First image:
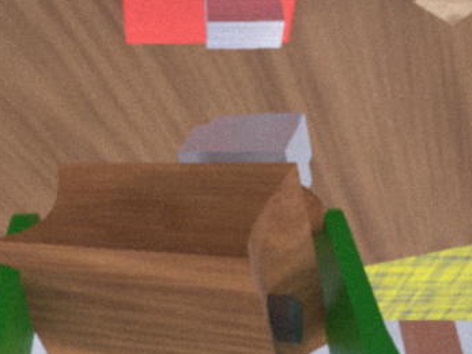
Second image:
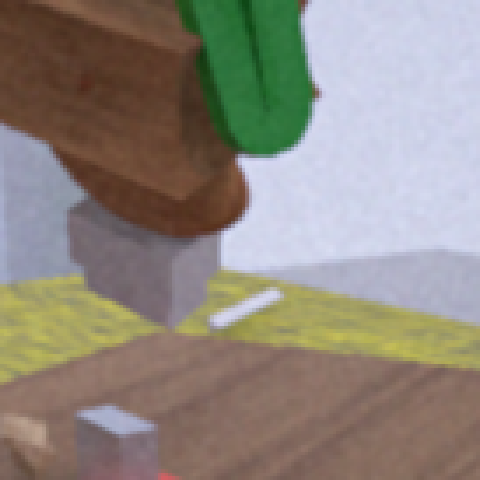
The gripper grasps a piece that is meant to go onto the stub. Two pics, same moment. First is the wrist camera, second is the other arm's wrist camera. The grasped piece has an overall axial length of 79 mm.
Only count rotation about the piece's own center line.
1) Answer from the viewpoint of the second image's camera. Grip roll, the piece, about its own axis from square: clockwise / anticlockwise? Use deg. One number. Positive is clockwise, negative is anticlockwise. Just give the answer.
-16

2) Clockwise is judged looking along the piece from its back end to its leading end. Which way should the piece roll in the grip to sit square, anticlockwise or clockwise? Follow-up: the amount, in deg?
Clockwise, 16°

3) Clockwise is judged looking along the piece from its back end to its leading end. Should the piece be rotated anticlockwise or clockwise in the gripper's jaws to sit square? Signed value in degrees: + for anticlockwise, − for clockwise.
-16
